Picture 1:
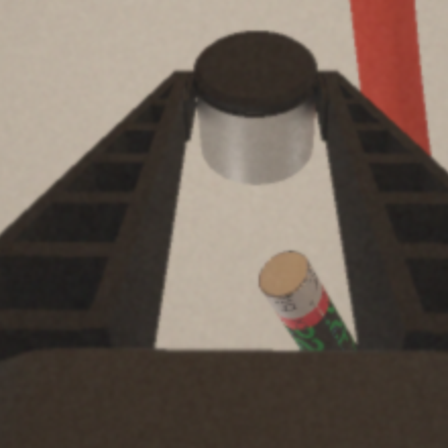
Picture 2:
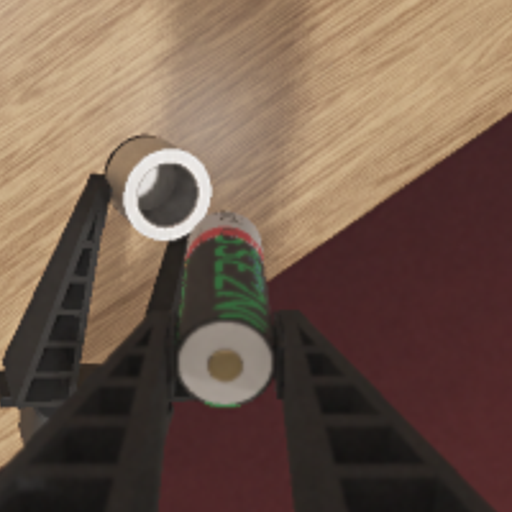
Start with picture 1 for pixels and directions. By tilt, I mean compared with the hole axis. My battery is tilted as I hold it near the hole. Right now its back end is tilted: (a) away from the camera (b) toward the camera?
b

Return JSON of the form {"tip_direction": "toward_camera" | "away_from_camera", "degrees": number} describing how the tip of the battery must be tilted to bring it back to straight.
{"tip_direction": "toward_camera", "degrees": 4.9}

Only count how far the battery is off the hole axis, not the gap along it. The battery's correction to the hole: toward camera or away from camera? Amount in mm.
Toward camera, 3 mm.

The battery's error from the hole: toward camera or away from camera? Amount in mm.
Away from camera, 3 mm.

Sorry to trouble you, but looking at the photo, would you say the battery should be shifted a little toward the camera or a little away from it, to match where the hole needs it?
toward

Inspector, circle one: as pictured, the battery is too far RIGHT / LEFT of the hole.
Right

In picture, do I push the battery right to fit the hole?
No

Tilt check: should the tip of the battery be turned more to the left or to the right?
right

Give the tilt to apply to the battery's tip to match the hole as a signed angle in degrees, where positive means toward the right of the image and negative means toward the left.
+22.7°
